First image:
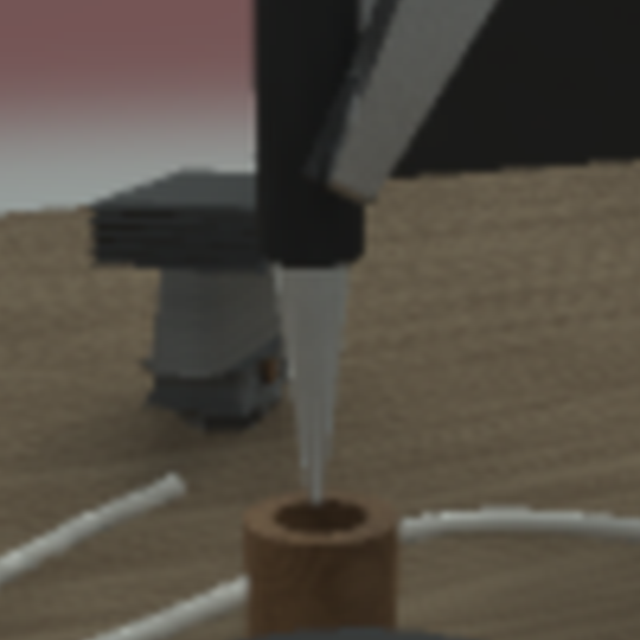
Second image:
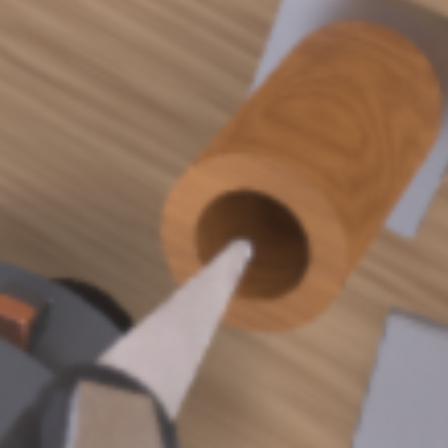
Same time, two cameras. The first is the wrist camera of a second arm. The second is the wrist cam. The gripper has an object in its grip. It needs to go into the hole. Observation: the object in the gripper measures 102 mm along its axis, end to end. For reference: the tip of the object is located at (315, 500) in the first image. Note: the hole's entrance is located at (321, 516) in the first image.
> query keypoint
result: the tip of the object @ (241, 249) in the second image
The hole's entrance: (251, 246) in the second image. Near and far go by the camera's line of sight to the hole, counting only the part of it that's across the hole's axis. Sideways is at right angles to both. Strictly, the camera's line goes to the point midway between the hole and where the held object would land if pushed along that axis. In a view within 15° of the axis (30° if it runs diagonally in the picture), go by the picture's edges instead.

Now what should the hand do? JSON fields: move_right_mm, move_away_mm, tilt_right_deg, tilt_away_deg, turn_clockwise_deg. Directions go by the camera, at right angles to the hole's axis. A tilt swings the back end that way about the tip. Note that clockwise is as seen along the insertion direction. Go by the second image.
{"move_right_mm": 0.7, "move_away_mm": 0.5, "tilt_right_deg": 0, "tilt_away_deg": 0, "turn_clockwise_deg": 0}
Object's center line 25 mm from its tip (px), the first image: (312, 333)
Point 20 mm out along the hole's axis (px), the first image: (319, 383)
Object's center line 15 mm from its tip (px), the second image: (190, 316)
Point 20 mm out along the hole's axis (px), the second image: (183, 336)
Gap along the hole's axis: 2.3 mm
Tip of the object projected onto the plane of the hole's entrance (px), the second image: (248, 239)
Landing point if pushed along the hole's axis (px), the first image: (315, 515)

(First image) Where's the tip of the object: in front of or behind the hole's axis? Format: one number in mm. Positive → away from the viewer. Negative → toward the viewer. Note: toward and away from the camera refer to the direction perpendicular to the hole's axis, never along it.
0.3

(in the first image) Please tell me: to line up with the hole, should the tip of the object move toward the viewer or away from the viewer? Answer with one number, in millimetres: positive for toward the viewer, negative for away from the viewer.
0.3
